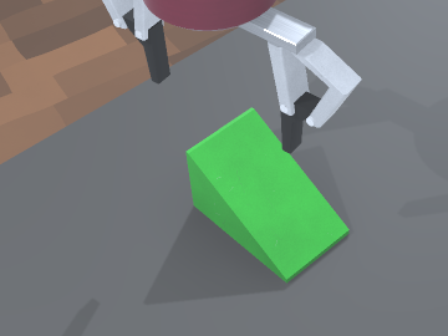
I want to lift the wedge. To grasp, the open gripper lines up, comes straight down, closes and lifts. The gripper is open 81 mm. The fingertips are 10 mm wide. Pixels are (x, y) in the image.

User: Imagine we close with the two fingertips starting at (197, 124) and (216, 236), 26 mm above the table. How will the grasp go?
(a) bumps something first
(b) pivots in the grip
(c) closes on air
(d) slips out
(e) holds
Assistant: d
